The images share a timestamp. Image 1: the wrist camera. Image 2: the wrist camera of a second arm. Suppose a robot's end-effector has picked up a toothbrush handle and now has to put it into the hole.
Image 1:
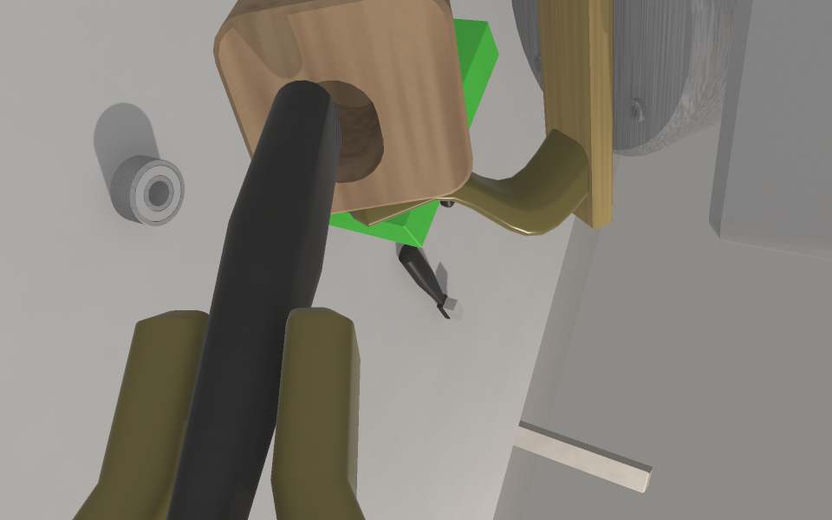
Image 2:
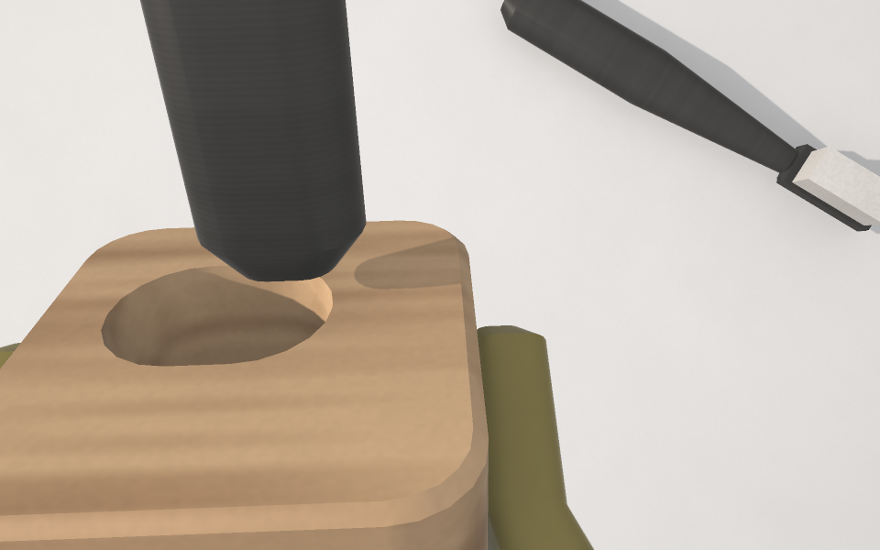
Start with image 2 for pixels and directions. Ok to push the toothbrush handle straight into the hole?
Not yet. Move the toothbrush handle 7.0 mm left. Then guide it straight in.
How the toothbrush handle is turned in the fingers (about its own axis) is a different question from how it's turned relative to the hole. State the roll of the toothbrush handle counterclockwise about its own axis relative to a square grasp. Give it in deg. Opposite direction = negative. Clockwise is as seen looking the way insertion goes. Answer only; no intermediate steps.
9
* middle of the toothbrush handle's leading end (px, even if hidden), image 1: [310, 112]
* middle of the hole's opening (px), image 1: [338, 134]
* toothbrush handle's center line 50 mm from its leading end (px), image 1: [264, 293]
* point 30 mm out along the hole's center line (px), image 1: [323, 224]
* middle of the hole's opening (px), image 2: [220, 310]
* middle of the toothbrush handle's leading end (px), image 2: [289, 263]
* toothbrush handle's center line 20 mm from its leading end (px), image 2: [253, 49]
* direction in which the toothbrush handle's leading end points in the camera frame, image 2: [0.02, 0.84, 0.53]
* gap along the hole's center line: 3.0 mm
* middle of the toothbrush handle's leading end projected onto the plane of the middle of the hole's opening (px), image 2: [293, 289]
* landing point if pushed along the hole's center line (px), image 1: [312, 105]
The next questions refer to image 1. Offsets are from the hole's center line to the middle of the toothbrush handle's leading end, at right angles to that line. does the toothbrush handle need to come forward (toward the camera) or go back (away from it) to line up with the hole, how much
back, 4.4 mm
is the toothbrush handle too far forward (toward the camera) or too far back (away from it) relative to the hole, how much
too far forward, 4.4 mm
